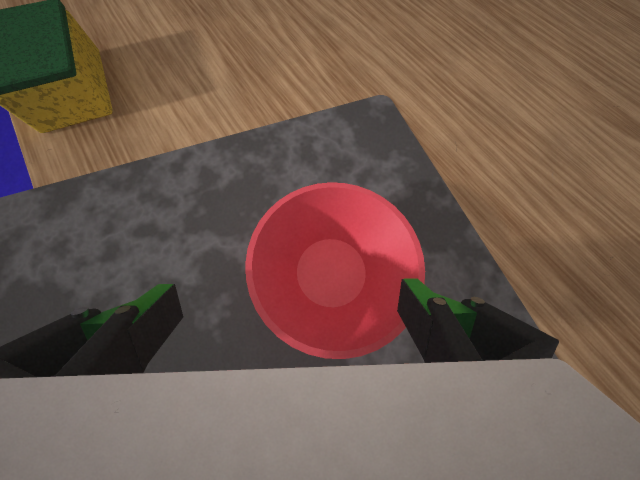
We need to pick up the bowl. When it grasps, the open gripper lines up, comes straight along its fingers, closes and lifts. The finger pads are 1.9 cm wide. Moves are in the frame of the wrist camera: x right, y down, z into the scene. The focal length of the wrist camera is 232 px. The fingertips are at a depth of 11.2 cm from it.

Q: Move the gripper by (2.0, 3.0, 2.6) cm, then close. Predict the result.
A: A finger catches its edge, and pushes it aside.

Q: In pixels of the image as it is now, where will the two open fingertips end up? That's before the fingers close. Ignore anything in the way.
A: (240, 340) and (417, 334)
